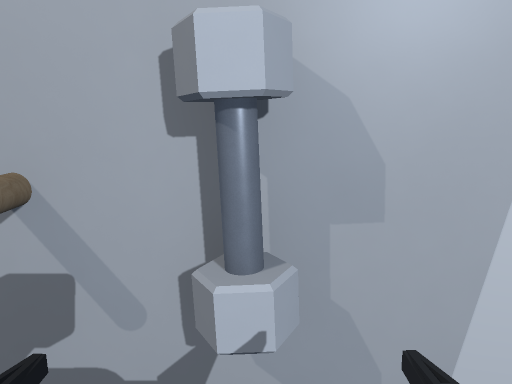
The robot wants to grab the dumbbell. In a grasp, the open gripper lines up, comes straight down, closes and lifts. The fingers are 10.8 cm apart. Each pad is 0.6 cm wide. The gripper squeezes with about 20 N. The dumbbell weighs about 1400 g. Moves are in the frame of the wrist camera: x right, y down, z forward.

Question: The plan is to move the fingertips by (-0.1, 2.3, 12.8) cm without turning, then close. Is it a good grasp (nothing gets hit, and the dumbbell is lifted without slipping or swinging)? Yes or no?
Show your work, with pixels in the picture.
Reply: Open fingertips: (153, 310) and (323, 309)
Their height above the table: 2.5 cm
Way in: clear.
The fingers overlap it by 3.2 cm from their tips.
Width at the pads: 6.5 cm
Once gripped, the pads press on it head-on.
Weight: about 1400 g
Center of mass: (240, 186), 8.0 cm horizontally from the middle of where it's gripped
That's more twist than the pads can resist.
Answer: No

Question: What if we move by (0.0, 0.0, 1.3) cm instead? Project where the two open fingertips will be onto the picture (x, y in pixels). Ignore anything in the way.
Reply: (68, 346) and (387, 342)

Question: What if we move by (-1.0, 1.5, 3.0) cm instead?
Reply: (63, 368) and (345, 365)

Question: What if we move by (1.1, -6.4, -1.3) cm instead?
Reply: (62, 148) and (461, 144)

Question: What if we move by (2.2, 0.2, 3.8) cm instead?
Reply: (152, 327) and (420, 325)

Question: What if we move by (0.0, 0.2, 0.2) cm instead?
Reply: (50, 366) and (399, 362)

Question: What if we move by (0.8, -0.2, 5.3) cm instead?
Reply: (130, 306) and (374, 303)
